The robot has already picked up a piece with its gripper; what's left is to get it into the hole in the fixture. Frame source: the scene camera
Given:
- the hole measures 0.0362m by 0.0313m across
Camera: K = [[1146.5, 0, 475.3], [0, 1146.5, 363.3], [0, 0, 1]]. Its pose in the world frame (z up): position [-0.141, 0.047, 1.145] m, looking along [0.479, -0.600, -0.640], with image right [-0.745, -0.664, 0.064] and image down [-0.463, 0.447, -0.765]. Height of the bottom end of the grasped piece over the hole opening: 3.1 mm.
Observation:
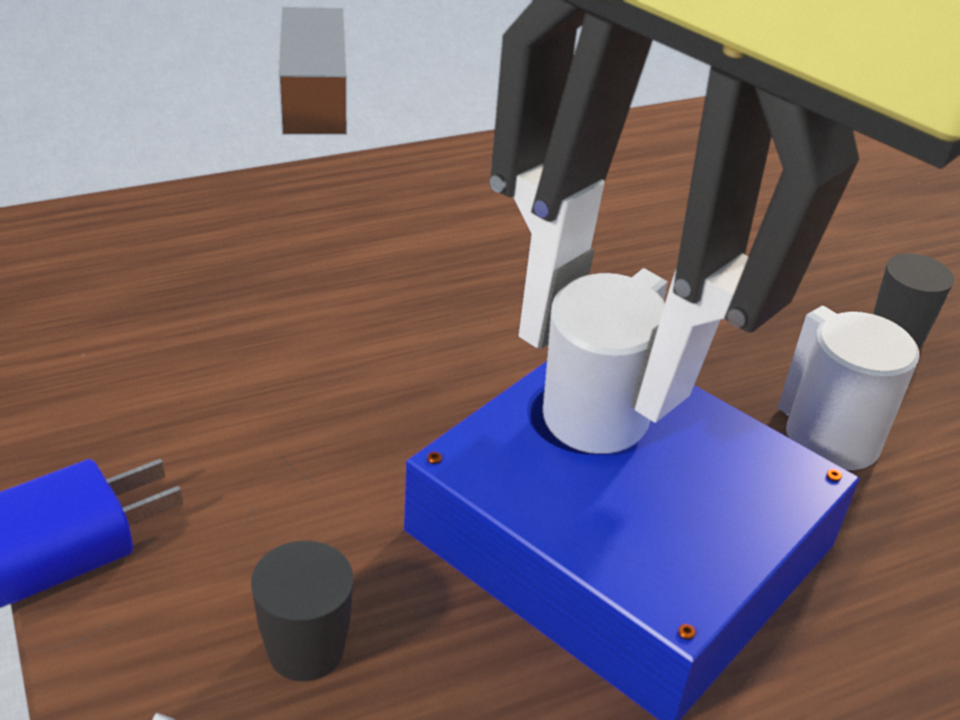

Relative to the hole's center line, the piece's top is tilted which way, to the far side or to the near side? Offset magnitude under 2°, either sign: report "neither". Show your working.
If it were straight, the piece would be seen about 48° from end-on
It's seen about 41° from end-on
Its top leans 48 - 41 = 7° to the near side, so its lower end points to the far side
Answer: Near side

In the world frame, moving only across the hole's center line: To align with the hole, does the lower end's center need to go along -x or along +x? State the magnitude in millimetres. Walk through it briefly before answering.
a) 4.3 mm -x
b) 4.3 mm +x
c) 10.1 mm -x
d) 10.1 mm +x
Move right ≈ -3.6 mm, along [-0.86, -0.51, 0.00]
Move to the far side ≈ 2.4 mm, along [0.51, -0.86, 0.00]
x: -3.6 × -0.86 + 2.4 × 0.51 = 4.3 mm
Answer: b

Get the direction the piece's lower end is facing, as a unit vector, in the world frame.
[0.04, -0.12, -0.99]

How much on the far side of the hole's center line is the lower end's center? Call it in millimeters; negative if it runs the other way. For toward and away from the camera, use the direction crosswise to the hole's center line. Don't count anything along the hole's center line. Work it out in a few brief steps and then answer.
Lower end at (596, 414), hole at (583, 414)
Gap along the axis ≈ 3.1 mm
Pushed straight in, it lands at (595, 422)
Its miss has a component of 5.4 px to the near side
Scale that way ≈ 2.29 px/mm
Offset = 5.4 / 2.29 = 2.4 mm
Answer: -2.4

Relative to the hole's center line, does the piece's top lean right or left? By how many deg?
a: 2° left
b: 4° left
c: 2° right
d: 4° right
a

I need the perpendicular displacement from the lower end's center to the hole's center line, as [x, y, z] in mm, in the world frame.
[4.3, -0.2, 0.0]

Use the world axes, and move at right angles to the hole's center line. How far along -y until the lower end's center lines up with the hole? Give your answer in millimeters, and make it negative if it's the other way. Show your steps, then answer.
Move right ≈ -3.6 mm, along [-0.86, -0.51, 0.00]
Move to the far side ≈ 2.4 mm, along [0.51, -0.86, 0.00]
y: -3.6 × -0.51 + 2.4 × -0.86 = -0.2 mm
Answer: 0.2
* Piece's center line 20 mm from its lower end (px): (602, 366)
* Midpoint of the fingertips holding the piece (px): (602, 364)
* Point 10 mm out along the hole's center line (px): (587, 388)
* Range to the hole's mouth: 33.7 cm
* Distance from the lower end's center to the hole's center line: 4.3 mm
